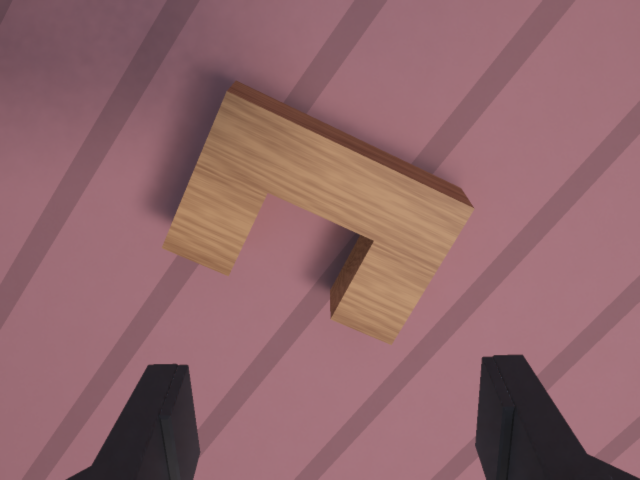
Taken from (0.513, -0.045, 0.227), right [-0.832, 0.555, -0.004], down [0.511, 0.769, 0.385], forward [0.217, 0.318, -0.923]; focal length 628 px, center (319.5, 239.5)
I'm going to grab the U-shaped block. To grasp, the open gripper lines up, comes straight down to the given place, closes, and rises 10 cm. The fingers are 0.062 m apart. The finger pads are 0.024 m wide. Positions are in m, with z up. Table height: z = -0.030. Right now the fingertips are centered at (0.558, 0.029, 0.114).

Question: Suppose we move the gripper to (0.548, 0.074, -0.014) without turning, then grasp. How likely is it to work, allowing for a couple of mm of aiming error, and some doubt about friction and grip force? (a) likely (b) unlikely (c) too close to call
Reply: c
